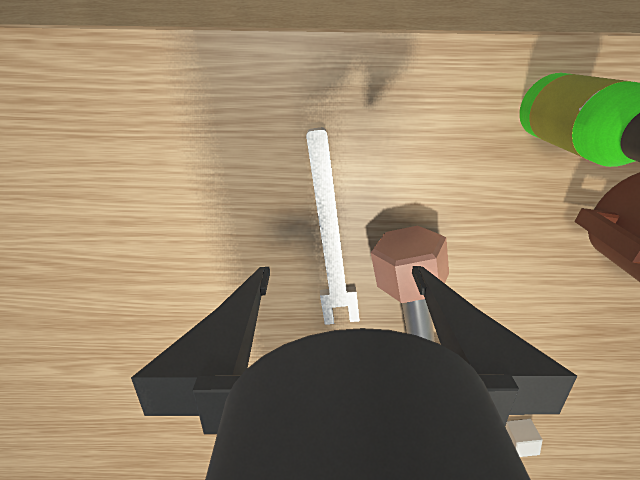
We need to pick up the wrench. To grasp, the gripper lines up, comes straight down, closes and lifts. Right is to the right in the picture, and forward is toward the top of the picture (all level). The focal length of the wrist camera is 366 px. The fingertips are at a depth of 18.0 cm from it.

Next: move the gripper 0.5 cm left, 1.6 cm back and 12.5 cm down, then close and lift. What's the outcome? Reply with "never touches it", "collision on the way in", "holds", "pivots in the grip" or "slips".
holds

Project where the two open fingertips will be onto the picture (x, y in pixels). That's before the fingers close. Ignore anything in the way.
[283, 202] and [369, 202]

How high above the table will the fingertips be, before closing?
0.6 cm

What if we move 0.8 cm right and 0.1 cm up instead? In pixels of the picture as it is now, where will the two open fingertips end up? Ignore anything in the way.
[286, 270] and [429, 270]

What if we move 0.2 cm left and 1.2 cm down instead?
[269, 257] and [403, 257]

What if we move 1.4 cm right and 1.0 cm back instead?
[298, 286] and [436, 285]

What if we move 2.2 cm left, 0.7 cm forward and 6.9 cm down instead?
[247, 202] and [355, 201]

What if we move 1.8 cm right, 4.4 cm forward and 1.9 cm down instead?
[306, 171] and [451, 170]

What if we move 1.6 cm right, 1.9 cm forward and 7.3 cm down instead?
[307, 183] and [415, 182]

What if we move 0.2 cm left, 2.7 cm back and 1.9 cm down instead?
[273, 291] and [395, 291]

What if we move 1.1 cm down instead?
[272, 258] and [407, 257]
